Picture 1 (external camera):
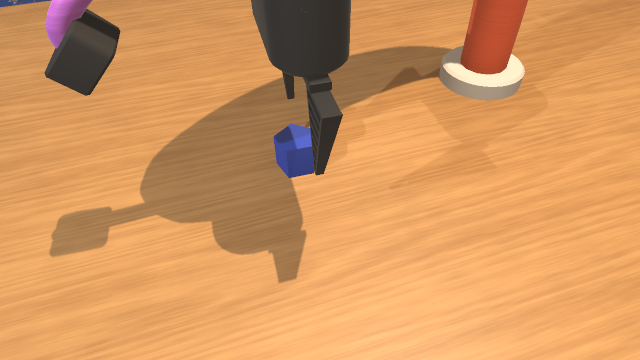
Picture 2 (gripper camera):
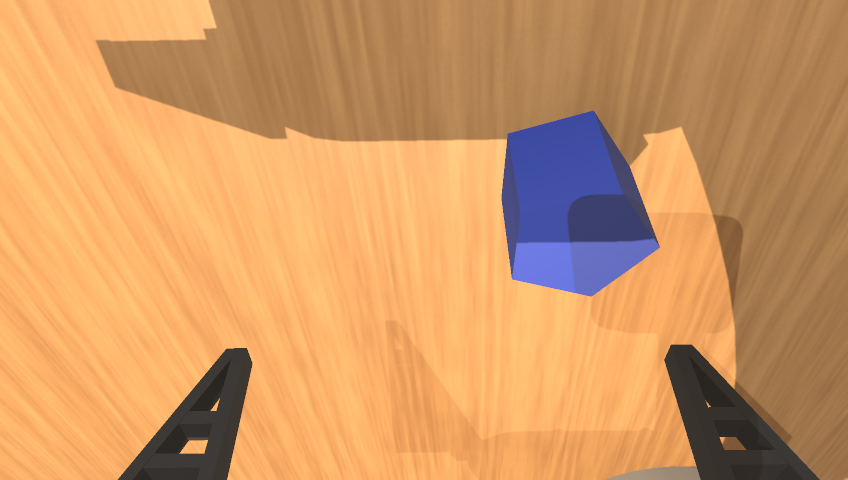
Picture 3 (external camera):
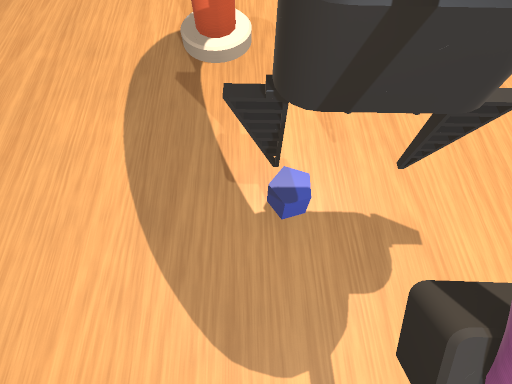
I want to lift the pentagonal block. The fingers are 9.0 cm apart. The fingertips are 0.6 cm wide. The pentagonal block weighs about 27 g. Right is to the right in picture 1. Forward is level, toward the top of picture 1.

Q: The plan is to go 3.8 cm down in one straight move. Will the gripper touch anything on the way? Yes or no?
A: Yes
